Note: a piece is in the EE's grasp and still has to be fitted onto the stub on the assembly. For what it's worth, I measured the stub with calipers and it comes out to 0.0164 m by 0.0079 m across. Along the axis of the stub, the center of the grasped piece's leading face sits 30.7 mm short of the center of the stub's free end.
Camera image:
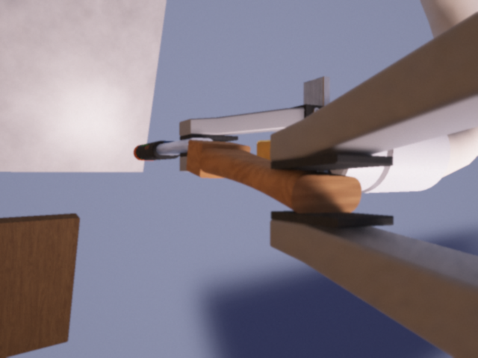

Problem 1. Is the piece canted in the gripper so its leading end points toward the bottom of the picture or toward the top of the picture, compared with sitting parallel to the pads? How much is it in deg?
up, 11 deg

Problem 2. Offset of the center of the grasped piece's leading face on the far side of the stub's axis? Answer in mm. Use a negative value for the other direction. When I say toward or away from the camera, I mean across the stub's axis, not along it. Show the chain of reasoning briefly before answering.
Leading end at (210, 156), stub at (201, 144)
Gap along the axis ≈ 30.7 mm
Pushed straight on, it lands at (188, 157)
Its miss has a component of 14.6 px to the near side
Scale that way ≈ 1.64 px/mm
Offset = 14.6 / 1.64 = 8.9 mm
So: -8.9

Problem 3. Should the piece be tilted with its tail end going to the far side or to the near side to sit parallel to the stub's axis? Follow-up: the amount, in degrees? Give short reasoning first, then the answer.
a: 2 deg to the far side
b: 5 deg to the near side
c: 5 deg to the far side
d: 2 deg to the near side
Leading end at (210, 156)
50 mm back along its center line: (259, 172)
If it were straight, that would be at (262, 152)
The difference has a component of 4.6 px to the near side
At about 2.25 px/mm, that's 4.6 / 2.25 = 2.0 mm
Its tail end leans asin(2.0 / 50) = 2° that way, so its leading end points to the far side
So: a

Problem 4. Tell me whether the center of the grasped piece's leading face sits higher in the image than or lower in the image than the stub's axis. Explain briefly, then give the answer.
Leading end at (210, 156), stub at (201, 144)
Gap along the axis ≈ 30.7 mm
Pushed straight on, it lands at (188, 157)
Its miss has a component of 11.5 px toward the bottom of the picture
Scale that way ≈ 1.76 px/mm
Offset = 11.5 / 1.76 = 6.5 mm
So: lower

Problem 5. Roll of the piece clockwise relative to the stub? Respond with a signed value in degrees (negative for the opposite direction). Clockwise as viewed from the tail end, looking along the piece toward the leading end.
1

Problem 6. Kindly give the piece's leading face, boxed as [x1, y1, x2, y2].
[185, 139, 233, 172]

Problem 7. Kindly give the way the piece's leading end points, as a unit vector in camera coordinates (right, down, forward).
[-0.44, -0.17, 0.88]

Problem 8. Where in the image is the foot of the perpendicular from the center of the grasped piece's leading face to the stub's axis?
(224, 141)
